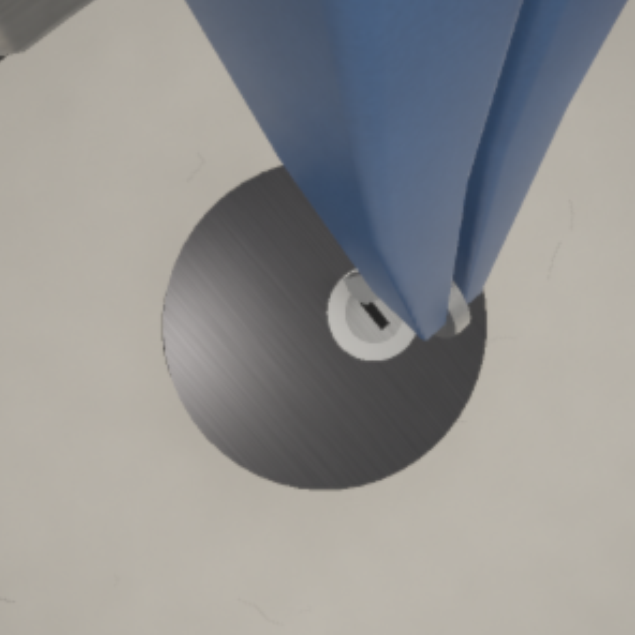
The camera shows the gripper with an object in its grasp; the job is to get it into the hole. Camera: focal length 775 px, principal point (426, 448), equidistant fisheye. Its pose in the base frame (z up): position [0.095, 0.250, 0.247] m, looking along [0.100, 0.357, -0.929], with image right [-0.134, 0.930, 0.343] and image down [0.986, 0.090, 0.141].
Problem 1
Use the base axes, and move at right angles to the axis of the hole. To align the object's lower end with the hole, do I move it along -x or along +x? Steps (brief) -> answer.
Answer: Move down in the image ≈ 5.7 mm, along [0.96, 0.28, 0.00]
Move farther from the camera ≈ 4.5 mm, along [-0.28, 0.96, 0.00]
x: 5.7 × 0.96 + 4.5 × -0.28 = 4.2 mm
Answer: +x
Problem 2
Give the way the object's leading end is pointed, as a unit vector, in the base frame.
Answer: [0.00, 0.00, -1.00]
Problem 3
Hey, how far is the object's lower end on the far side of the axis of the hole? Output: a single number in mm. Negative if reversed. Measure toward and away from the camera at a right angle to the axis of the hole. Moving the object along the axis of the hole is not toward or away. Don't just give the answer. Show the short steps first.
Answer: Leading end at (355, 291), hole at (374, 313)
Gap along the axis ≈ 2.2 mm
Pushed straight in, it lands at (352, 291)
Its miss has a component of 18.4 px closer to the camera
Scale that way ≈ 4.11 px/mm
Offset = 18.4 / 4.11 = 4.5 mm
Answer: -4.5
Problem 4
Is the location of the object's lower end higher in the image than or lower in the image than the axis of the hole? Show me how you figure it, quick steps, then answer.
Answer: Leading end at (355, 291), hole at (374, 313)
Gap along the axis ≈ 2.2 mm
Pushed straight in, it lands at (352, 291)
Its miss has a component of 24.4 px up in the image
Scale that way ≈ 4.24 px/mm
Offset = 24.4 / 4.24 = 5.8 mm
Answer: Higher
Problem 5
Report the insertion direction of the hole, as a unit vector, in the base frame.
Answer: [0.00, 0.00, -1.00]
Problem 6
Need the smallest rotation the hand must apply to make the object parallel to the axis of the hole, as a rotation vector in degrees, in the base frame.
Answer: [0, 0, 0]
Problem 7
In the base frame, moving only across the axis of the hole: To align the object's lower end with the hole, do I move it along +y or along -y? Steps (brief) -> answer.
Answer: Move down in the image ≈ 5.7 mm, along [0.96, 0.28, 0.00]
Move farther from the camera ≈ 4.5 mm, along [-0.28, 0.96, 0.00]
y: 5.7 × 0.28 + 4.5 × 0.96 = 5.9 mm
Answer: +y
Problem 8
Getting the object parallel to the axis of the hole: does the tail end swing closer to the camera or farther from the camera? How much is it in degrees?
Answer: 0°
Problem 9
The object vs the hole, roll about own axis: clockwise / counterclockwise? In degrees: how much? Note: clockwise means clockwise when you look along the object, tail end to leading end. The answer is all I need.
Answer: 0°
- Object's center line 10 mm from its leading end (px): (367, 288)
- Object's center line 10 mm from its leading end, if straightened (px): (367, 288)
